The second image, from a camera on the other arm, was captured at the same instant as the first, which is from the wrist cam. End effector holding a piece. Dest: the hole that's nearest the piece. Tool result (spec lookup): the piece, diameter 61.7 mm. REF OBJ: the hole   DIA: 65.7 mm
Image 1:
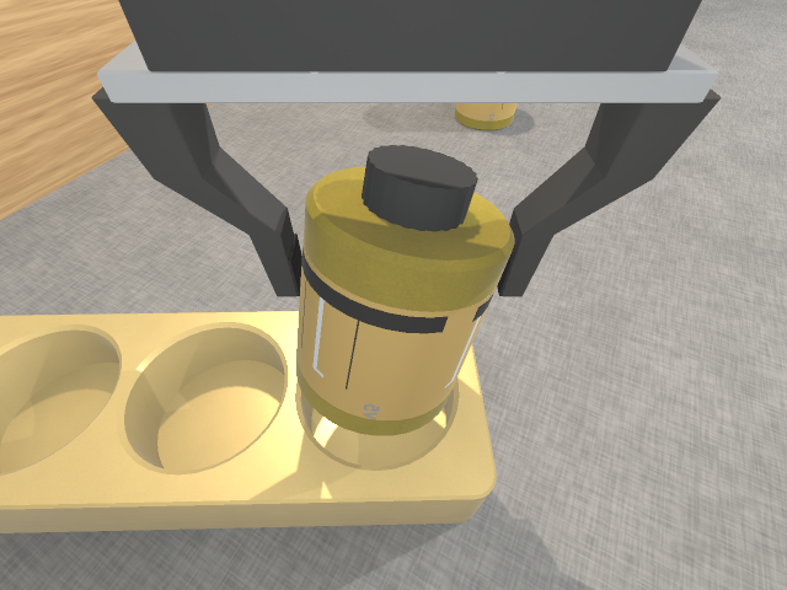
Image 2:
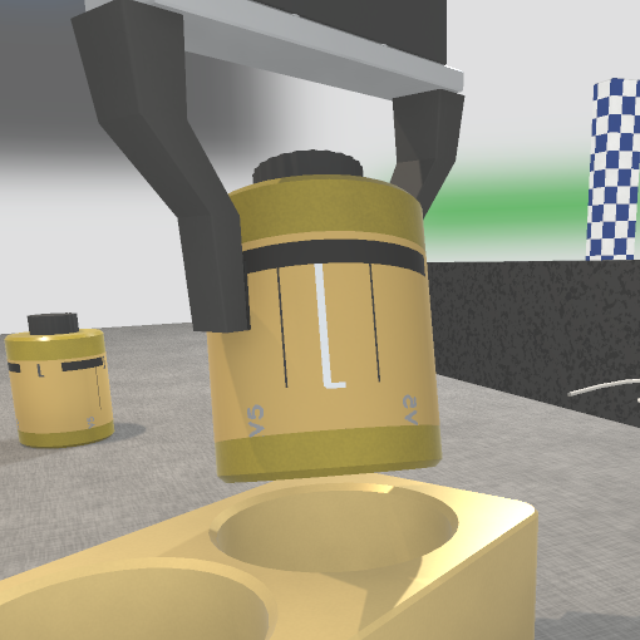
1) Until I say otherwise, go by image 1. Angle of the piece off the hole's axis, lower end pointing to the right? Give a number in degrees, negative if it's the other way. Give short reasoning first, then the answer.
Lower end at (374, 369)
50 mm back along its center line: (398, 267)
If it were straight, that would be at (369, 287)
The difference has a component of 31.2 px to the right
At about 3.17 px/mm, that's 31.2 / 3.17 = 9.8 mm
Its top leans asin(9.8 / 50) = 11° that way, so its lower end points to the left
Final answer: -11

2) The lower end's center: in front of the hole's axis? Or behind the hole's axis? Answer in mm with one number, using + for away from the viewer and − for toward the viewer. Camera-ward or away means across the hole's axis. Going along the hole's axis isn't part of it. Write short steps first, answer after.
Image 1: lower end at (374, 369), hole at (377, 384)
Image 2: lower end at (330, 474), hole at (334, 520)
Let g be the gap along the axis, d the offset away from image 1's camera, and s the offset to the right in image 1
s ≈ -0.9 mm
In image 1 it looks 6.1 mm out along the axis: 0.46 g + 0.89 d + 0.01 s = 6.1
In image 2 it looks 12.6 mm out along the axis: 0.94 g + 0.21 d + 0.28 s = 12.6
Solving: g = 13.7 mm, d = -0.2 mm
Final answer: -0.2

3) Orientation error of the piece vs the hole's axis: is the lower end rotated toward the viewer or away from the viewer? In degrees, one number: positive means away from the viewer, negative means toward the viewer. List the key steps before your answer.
Lower end at (374, 369)
50 mm back along its center line: (398, 267)
If it were straight, that would be at (369, 287)
The difference has a component of 23.0 px away from the viewer
At about 2.34 px/mm, that's 23.0 / 2.34 = 9.8 mm
Its top leans asin(9.8 / 50) = 11° that way, so its lower end points toward the viewer
Final answer: -11

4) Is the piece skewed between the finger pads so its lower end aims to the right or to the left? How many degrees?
left, 10 deg

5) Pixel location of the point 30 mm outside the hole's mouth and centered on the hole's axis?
(375, 347)

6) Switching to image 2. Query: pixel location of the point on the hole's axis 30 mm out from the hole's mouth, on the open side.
(330, 416)

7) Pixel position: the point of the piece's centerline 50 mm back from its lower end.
(317, 294)

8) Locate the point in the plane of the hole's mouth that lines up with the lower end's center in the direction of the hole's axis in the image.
(332, 521)

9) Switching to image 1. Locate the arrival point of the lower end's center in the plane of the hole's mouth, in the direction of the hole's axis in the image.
(375, 385)
